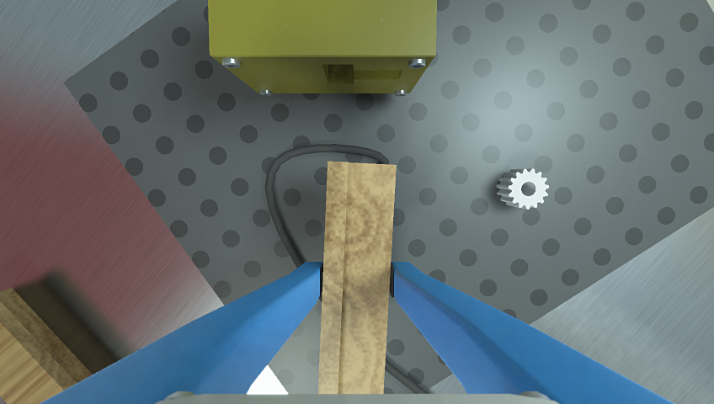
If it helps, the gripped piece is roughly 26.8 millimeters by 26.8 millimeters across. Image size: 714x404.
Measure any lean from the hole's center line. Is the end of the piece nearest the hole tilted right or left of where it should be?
right
